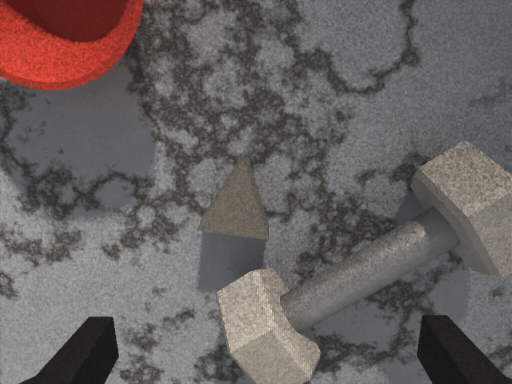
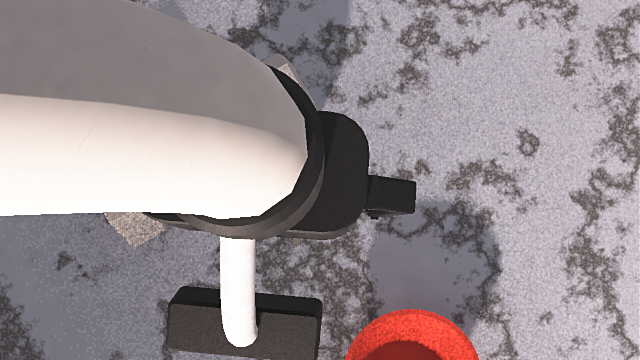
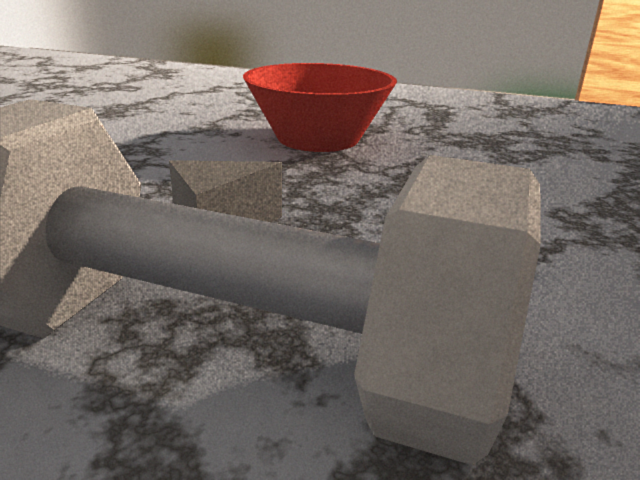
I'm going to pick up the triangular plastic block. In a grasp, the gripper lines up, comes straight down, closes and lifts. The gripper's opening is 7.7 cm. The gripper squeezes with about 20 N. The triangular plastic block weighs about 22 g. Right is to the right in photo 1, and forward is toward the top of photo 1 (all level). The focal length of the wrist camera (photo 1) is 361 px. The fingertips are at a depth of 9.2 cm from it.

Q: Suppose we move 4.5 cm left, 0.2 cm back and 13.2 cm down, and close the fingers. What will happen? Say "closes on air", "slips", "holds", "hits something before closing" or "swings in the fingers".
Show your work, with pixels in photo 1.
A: Open fingertips: (127, 192) and (253, 190)
Their height above the table: 0.6 cm
Way in: a finger hits the triangular plastic block at (260, 211).
Answer: hits something before closing
